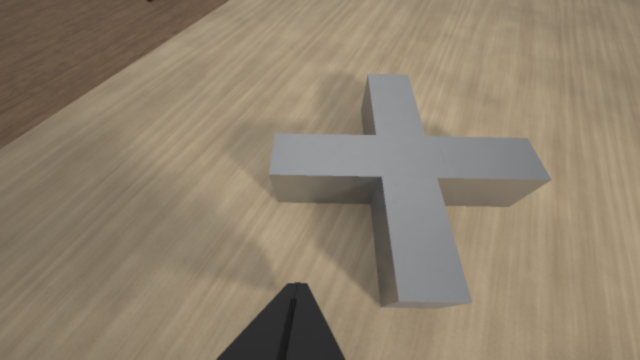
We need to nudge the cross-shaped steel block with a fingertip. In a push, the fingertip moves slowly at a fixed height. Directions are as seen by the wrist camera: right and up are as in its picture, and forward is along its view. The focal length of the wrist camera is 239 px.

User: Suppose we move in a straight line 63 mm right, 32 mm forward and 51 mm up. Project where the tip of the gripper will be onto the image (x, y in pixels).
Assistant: (408, 185)

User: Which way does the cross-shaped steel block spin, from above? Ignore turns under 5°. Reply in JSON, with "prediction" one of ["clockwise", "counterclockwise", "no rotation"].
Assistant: {"prediction": "counterclockwise"}

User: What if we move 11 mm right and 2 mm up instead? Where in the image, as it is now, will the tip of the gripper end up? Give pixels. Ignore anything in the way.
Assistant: (322, 295)

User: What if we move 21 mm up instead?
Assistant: (297, 253)
